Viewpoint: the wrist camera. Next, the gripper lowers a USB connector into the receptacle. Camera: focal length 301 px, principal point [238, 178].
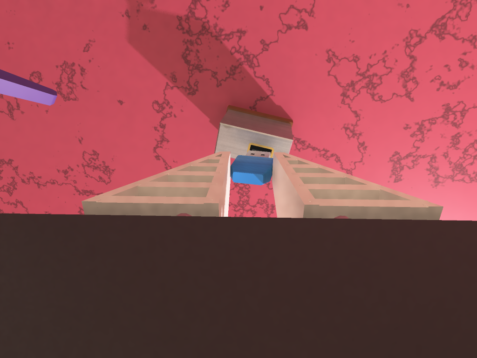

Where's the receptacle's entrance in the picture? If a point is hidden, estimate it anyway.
[260, 151]

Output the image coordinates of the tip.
[259, 155]

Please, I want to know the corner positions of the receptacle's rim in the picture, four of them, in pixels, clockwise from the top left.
[250, 144], [272, 149], [270, 157], [249, 152]

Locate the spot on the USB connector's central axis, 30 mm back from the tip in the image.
[248, 176]

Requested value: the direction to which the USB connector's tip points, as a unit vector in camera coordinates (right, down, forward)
[0.22, -0.39, 0.89]

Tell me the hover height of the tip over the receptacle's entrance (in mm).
9.5 mm

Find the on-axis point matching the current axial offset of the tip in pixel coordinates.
[259, 157]

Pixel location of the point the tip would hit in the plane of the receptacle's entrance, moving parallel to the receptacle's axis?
[260, 149]

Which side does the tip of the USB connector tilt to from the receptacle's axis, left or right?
right

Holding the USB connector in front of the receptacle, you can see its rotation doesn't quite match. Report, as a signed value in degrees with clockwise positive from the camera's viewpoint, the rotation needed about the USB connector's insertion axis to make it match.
+11 degrees

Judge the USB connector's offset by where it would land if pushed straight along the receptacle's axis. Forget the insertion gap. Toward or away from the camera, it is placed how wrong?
Too much toward the camera
